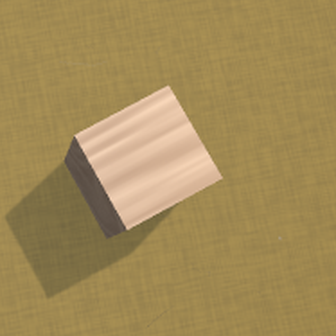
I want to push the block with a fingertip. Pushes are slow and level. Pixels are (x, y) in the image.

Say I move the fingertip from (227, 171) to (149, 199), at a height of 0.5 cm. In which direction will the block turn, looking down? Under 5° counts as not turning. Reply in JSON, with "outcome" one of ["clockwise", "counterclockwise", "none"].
{"outcome": "clockwise"}
